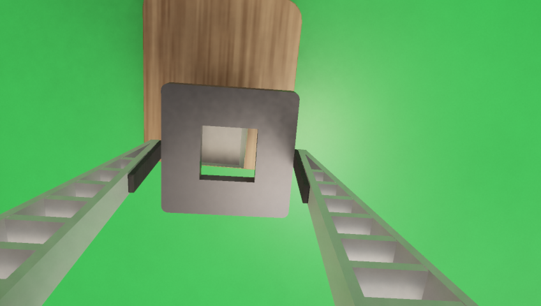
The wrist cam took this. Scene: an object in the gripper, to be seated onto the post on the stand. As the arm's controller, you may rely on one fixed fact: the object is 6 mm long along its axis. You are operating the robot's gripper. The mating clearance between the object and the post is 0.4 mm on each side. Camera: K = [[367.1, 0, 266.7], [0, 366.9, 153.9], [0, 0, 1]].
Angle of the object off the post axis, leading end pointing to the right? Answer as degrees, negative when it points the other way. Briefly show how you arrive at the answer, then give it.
Leading end at (229, 150)
10 mm back along its center line: (227, 157)
If it were straight, that would be at (227, 158)
The difference has a component of 0.5 px to the right
At about 2.74 px/mm, that's 0.5 / 2.74 = 0.2 mm
Its back end leans asin(0.2 / 10) = 1° that way, so its leading end points to the left
Answer: -1

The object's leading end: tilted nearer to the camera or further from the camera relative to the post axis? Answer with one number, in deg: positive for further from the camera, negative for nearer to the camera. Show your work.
If it were straight, the object would be seen about 18° from end-on
It's seen about 16° from end-on
Its back end leans 18 - 16 = 2° nearer to the camera, so its leading end points further from the camera
Answer: 2

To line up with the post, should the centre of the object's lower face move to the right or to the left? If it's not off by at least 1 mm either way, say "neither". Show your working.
Leading end at (229, 150), post at (220, 145)
Gap along the axis ≈ 9.2 mm
Pushed straight on, it lands at (230, 143)
Its miss has a component of 9.0 px to the right
Scale that way ≈ 2.41 px/mm
Offset = 9.0 / 2.41 = 3.7 mm
Answer: left

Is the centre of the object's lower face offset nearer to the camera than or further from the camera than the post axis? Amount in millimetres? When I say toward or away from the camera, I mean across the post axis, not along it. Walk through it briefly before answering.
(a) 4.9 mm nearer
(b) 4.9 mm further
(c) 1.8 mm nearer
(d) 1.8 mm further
Leading end at (229, 150), post at (220, 145)
Gap along the axis ≈ 9.2 mm
Pushed straight on, it lands at (230, 143)
Its miss has a component of 4.2 px nearer to the camera
Scale that way ≈ 2.29 px/mm
Offset = 4.2 / 2.29 = 1.8 mm
Answer: c

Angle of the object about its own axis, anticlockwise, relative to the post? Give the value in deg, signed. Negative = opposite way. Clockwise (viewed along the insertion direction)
1
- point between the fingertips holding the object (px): (229, 151)
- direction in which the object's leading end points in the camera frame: [-0.05, -0.27, 0.96]
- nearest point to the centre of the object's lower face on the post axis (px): (218, 152)
